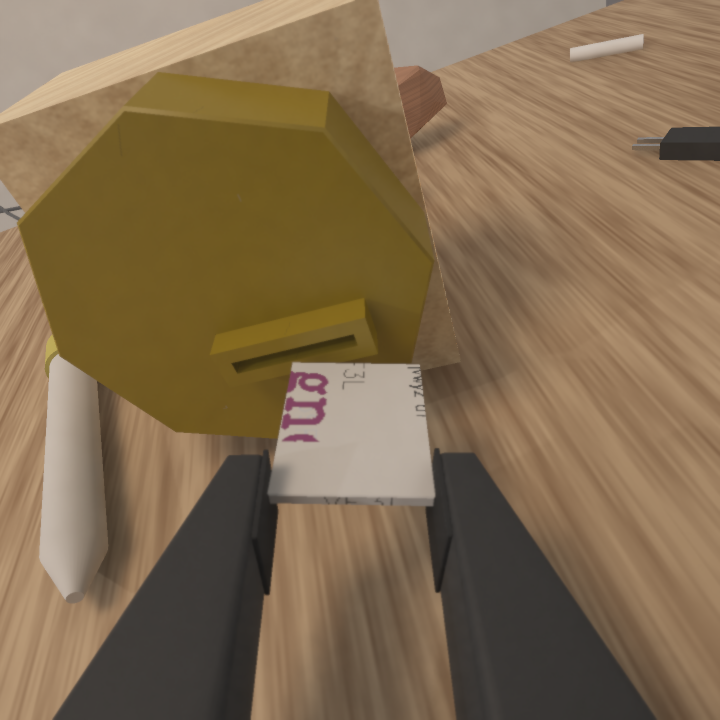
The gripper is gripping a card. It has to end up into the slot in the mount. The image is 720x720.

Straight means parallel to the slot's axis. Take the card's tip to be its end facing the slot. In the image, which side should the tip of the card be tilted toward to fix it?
Left
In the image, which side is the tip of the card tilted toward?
Right
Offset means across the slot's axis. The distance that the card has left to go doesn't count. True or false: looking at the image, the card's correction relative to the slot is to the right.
False
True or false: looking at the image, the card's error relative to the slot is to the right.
True
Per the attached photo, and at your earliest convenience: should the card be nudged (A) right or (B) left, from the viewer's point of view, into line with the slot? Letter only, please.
B
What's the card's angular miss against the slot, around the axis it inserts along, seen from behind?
17 degrees clockwise
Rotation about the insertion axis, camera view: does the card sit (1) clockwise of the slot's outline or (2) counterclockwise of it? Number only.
1
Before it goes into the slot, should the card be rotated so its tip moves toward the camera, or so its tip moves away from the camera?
It should be rotated so its tip moves toward the camera.
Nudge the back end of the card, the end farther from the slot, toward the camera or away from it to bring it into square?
Away from it
